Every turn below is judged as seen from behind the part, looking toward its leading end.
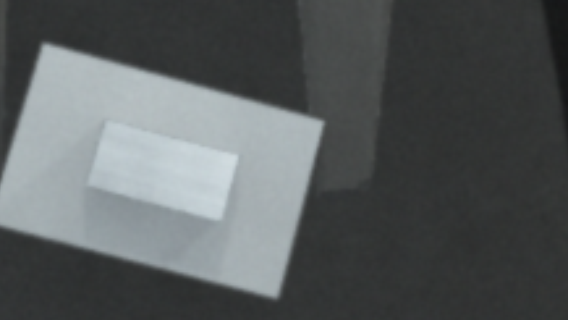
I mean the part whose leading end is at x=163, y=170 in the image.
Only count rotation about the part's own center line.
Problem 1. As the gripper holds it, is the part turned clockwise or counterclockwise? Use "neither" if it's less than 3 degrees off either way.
Counterclockwise
